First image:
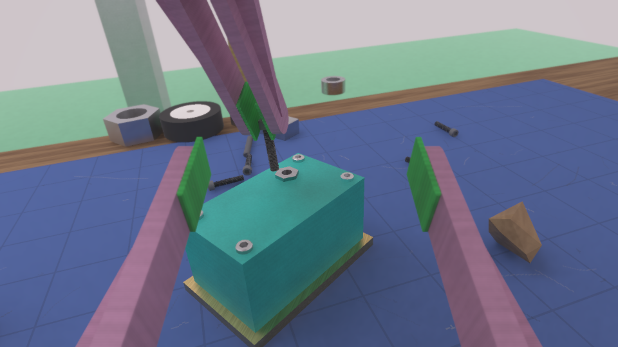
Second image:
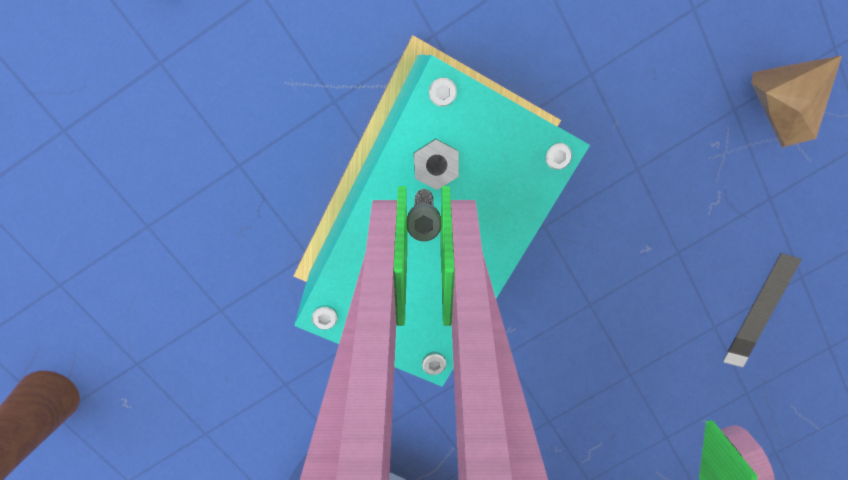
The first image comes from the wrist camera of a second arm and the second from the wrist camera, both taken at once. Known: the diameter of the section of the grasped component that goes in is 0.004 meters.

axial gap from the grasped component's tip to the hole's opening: 5 mm
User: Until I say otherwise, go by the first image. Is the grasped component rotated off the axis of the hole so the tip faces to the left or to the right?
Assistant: right
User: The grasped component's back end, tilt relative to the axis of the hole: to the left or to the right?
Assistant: left
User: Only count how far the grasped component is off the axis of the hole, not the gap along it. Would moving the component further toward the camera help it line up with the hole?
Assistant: No
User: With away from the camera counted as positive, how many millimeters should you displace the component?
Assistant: 5 mm
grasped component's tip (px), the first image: (274, 169)
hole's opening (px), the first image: (286, 172)
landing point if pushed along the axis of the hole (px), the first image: (275, 178)
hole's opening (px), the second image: (436, 165)
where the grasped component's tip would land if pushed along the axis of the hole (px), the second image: (422, 192)
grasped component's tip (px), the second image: (424, 197)
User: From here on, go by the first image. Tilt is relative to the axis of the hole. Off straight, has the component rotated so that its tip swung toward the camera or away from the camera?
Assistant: Toward the camera
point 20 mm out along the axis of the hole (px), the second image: (449, 186)
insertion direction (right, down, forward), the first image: [0.05, 0.86, 0.50]
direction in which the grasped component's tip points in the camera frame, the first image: [0.13, 0.89, 0.44]
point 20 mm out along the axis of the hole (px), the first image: (282, 131)
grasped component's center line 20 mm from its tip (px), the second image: (424, 220)
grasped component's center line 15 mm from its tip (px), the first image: (268, 137)
